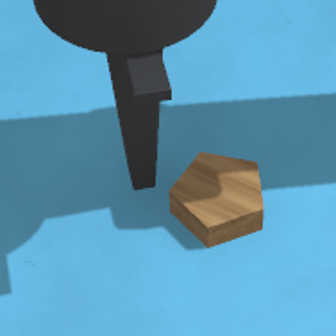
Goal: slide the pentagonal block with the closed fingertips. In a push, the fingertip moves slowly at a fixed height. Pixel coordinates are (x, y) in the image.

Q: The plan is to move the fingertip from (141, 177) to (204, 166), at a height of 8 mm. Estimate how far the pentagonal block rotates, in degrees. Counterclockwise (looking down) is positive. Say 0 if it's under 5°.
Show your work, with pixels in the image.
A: In the image, it goes mostly right.
The center of mass is at (219, 198).
The push's line passes above the center of mass.
Pushing right, above the center of mass, turns it clockwise.
Answer: -28
